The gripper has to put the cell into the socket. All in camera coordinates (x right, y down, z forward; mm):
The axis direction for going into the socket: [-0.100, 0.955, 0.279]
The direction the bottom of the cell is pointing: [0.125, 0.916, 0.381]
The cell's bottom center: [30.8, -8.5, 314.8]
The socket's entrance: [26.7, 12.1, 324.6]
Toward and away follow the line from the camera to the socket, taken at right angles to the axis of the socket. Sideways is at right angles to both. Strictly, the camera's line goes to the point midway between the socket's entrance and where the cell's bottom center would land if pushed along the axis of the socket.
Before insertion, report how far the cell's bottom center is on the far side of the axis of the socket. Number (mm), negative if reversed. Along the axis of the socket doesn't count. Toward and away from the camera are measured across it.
-3.4

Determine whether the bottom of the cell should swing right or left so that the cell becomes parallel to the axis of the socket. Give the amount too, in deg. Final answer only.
12° left

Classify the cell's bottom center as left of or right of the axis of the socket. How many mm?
2.3 mm right

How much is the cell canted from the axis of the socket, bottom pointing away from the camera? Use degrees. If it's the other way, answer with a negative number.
8
